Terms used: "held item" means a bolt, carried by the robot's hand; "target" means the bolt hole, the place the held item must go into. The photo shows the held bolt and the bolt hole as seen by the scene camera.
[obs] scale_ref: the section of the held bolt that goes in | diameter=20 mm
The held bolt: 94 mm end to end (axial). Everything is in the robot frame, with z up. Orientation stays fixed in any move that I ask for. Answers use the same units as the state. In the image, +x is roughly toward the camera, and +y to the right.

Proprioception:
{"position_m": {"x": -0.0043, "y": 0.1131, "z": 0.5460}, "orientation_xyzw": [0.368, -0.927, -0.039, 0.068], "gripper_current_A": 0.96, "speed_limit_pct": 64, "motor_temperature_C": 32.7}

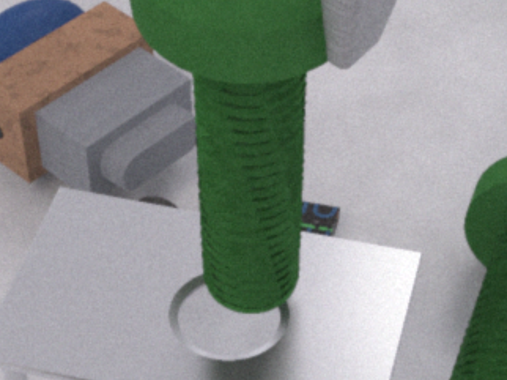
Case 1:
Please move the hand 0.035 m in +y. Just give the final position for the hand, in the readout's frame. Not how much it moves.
{"x": -0.0043, "y": 0.1481, "z": 0.5460}
